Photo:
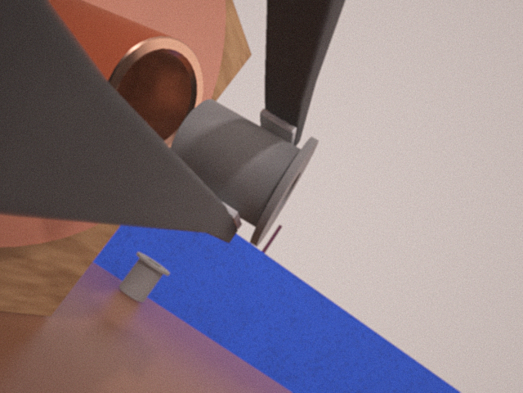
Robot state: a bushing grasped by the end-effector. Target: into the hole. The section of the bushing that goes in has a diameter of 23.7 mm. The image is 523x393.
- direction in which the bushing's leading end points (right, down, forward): [-0.86, -0.50, 0.11]
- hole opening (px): (159, 104)

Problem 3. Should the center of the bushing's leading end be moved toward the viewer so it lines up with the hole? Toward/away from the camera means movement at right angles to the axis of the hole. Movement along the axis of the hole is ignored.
yes

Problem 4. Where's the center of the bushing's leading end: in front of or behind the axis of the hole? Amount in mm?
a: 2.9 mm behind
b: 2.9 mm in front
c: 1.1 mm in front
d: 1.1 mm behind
a
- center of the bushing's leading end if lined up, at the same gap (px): (194, 122)
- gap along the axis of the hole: 13.3 mm
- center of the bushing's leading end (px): (193, 139)
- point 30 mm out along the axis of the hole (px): (243, 147)

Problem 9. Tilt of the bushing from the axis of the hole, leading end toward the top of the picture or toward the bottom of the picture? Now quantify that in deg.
2 degrees up

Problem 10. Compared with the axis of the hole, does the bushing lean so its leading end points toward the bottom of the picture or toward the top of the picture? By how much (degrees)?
2 degrees up
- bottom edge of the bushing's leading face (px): (172, 176)
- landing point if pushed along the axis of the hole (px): (159, 120)

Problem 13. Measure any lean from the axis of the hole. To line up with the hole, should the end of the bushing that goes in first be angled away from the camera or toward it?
away

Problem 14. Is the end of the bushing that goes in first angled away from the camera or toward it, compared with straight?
toward
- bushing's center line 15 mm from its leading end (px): (239, 166)
